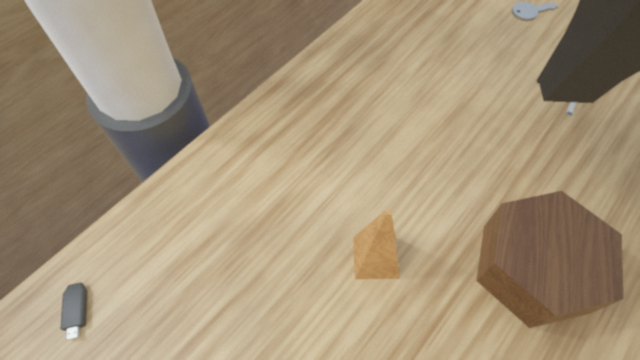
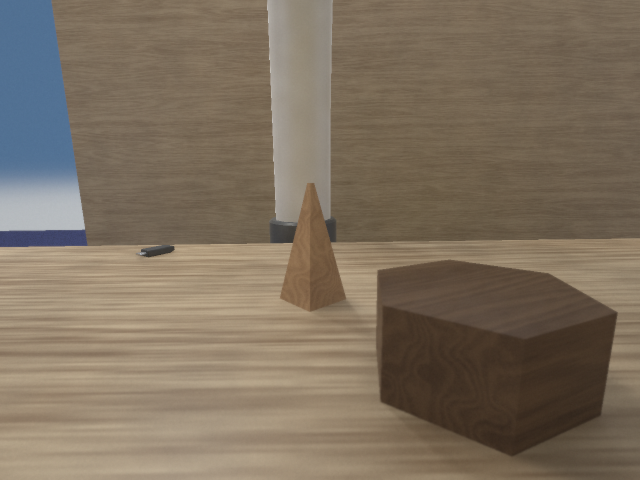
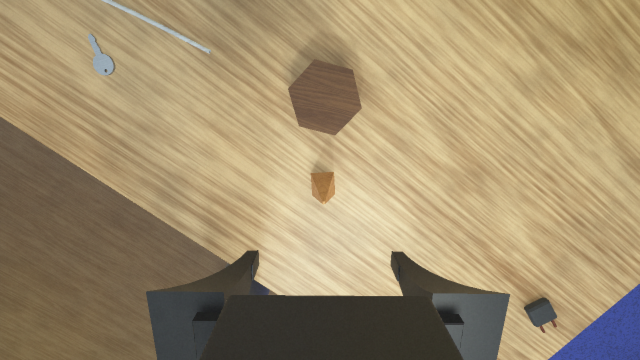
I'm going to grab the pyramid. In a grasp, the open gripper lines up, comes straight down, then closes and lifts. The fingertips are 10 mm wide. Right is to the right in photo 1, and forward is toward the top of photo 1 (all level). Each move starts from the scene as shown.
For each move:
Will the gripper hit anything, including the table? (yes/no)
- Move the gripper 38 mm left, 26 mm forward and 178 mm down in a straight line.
no
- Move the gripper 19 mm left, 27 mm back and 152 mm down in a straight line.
no
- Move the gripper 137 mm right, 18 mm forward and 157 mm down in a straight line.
no
